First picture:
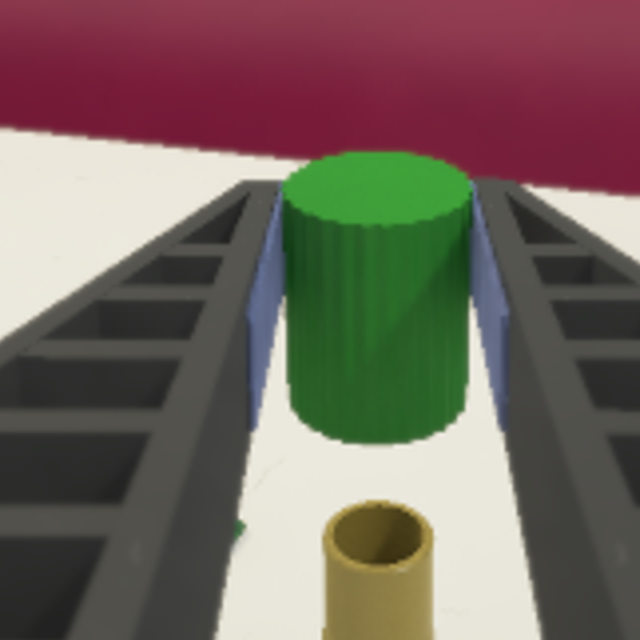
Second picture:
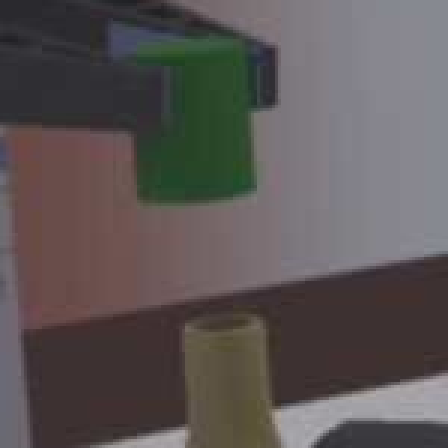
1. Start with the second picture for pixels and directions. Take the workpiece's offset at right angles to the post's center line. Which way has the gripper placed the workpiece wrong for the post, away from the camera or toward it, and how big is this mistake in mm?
Away from the camera, 3 mm.
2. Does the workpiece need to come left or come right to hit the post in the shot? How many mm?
Right, 3 mm
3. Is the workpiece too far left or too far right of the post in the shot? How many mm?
Left, 3 mm
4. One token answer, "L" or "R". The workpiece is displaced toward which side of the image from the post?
L
